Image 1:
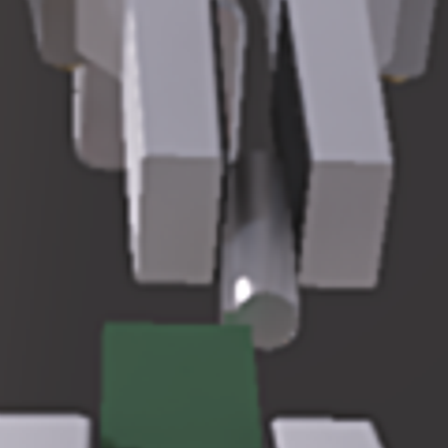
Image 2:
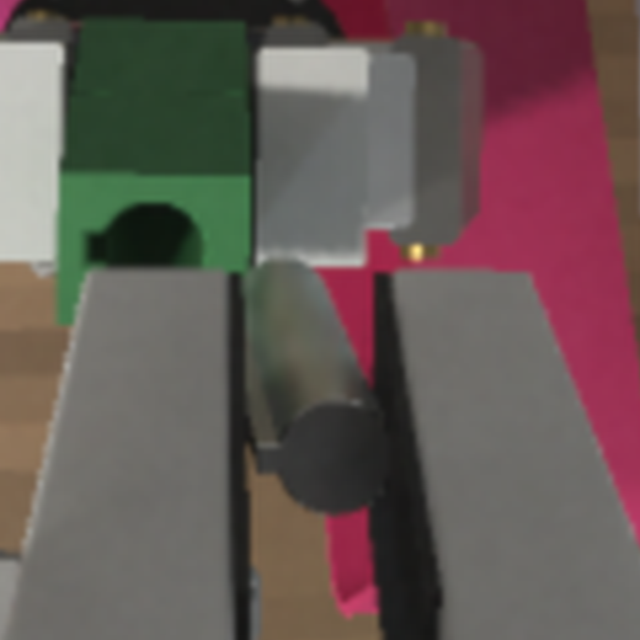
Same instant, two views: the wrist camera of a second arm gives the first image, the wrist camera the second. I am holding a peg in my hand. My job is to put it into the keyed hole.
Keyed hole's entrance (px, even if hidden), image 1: (175, 371)
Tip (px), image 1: (266, 320)
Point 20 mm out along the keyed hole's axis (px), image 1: (172, 254)
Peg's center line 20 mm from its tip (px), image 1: (262, 240)
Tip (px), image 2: (281, 303)
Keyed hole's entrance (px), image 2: (153, 251)
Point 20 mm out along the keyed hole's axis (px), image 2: (146, 365)
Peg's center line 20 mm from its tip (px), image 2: (305, 373)
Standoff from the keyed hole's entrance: 7.6 mm
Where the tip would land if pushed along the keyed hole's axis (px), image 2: (278, 263)
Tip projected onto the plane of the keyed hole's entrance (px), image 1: (270, 366)

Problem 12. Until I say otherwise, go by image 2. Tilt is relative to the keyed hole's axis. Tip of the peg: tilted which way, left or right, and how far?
3° to the left

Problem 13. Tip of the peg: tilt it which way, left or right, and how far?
3° to the right

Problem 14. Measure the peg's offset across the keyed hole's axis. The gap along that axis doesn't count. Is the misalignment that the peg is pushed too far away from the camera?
Yes

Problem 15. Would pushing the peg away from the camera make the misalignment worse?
Yes

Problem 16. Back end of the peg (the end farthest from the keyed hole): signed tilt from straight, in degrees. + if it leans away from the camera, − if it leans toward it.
-11°

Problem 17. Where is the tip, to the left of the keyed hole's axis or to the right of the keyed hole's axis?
Right

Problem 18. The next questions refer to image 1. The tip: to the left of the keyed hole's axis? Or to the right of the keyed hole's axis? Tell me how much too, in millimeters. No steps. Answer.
10.2 mm right

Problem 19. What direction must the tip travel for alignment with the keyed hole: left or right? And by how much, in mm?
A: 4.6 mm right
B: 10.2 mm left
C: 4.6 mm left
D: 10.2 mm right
B
